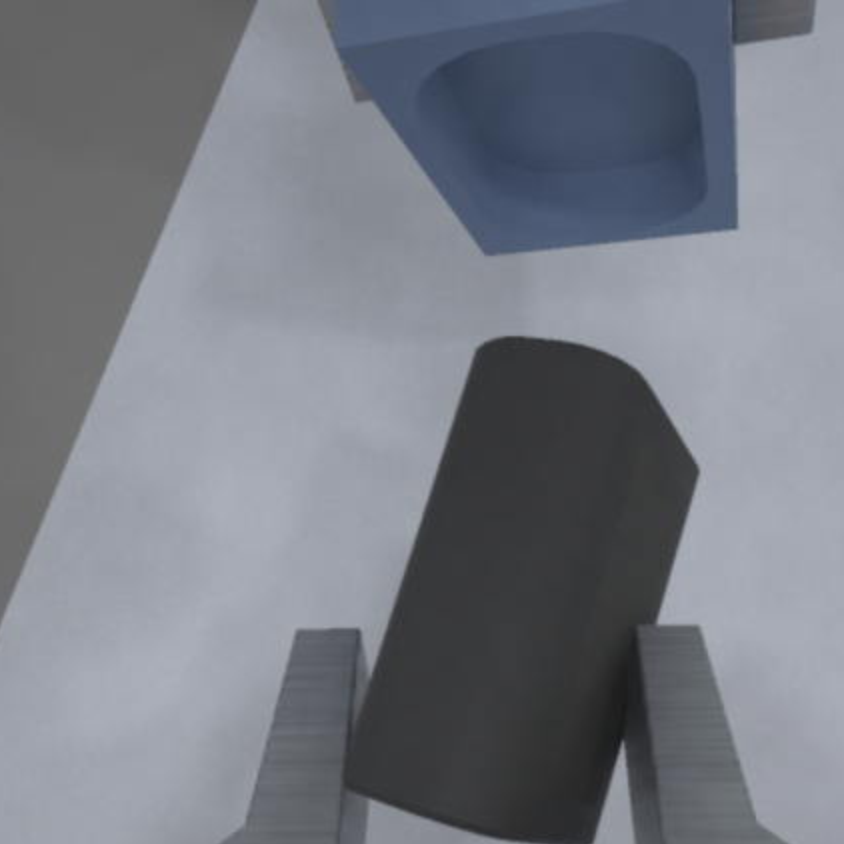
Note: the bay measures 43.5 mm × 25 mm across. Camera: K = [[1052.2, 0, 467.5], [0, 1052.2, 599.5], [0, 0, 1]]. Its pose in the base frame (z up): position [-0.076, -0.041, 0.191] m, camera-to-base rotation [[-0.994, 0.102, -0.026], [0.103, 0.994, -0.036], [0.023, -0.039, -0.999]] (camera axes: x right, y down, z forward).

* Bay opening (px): (574, 156)
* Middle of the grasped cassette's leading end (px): (596, 411)
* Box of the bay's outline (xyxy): [415, 31, 707, 238]
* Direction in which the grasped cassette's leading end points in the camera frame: [0.30, -0.95, 0.12]
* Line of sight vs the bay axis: 66 degrees
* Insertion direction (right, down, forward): [-0.01, -1.00, 0.03]
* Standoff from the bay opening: 22.2 mm
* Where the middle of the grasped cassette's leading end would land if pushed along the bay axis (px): (594, 220)
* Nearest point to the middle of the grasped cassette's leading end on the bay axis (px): (577, 377)
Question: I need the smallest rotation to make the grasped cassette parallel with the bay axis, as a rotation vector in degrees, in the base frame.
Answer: [-5, 1, 18]
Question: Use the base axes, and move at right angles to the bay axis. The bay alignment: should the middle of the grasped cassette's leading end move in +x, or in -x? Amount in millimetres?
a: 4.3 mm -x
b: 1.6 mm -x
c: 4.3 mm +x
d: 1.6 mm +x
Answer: c
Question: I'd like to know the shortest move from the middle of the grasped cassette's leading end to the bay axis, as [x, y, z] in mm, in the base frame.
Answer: [4.3, -0.3, 16.4]
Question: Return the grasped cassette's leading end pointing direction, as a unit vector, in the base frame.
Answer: [-0.39, -0.92, -0.08]
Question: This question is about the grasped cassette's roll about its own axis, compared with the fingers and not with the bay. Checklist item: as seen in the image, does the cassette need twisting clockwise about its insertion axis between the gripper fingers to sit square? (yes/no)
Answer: Yes
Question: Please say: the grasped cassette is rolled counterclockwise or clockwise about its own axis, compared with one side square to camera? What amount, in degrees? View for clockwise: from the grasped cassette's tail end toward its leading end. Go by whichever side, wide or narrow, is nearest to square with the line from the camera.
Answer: 24 degrees counterclockwise
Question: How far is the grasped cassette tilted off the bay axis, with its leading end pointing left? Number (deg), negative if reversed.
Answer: -17
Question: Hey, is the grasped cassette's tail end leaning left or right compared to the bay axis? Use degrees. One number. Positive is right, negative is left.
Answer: -17
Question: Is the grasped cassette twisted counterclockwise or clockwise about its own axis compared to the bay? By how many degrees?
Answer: 11 degrees counterclockwise
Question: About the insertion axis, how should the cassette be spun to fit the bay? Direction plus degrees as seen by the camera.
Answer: CW 11°
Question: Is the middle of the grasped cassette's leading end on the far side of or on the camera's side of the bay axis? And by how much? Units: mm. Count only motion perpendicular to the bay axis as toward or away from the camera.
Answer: 16.8 mm to the far side
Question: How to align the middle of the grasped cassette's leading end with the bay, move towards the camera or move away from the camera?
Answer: Towards
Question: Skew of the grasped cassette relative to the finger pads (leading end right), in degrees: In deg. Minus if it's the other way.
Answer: 18
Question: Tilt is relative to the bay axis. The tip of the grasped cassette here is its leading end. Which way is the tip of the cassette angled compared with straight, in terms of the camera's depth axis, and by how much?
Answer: Away from the camera, 8°
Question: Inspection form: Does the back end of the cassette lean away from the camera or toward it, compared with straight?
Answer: The back end leans 8° toward the camera.
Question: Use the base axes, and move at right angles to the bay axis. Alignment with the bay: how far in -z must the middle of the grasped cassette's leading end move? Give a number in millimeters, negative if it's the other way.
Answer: -16.4
